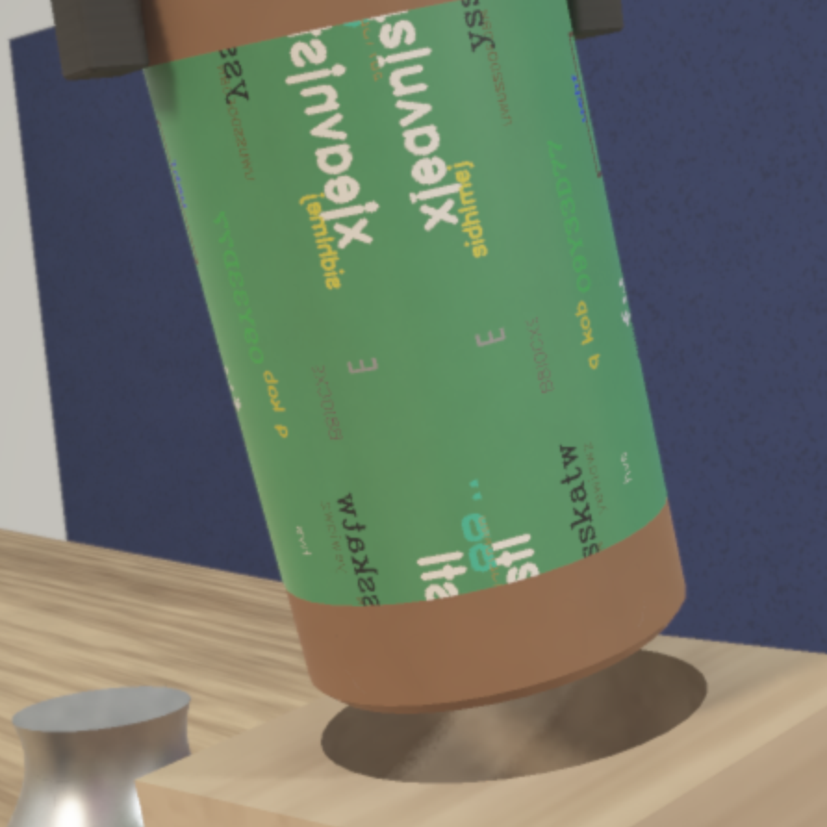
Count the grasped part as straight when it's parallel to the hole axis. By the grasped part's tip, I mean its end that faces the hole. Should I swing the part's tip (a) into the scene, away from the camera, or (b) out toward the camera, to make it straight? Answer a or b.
b

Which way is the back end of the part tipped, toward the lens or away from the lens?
Toward the lens

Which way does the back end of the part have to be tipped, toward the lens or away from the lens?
Away from the lens

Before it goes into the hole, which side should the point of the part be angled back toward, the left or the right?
It should be angled back toward the left.

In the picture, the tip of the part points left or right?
right
